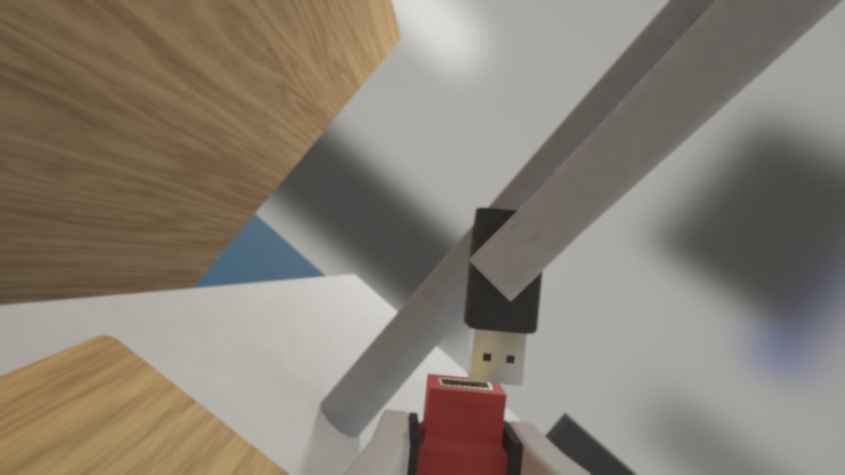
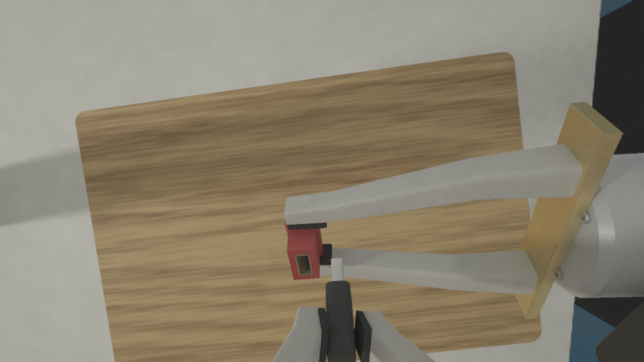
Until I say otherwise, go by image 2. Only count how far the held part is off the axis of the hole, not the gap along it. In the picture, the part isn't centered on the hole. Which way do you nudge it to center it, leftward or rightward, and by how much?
Leftward, 14.2 mm
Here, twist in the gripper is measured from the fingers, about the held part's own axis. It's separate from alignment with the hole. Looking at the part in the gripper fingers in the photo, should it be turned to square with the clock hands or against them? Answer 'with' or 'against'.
with
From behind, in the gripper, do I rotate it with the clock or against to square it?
with
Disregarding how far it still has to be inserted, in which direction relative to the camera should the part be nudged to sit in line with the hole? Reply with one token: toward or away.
away
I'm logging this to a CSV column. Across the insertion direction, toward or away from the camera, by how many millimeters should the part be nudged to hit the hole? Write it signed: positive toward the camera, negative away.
-5.5
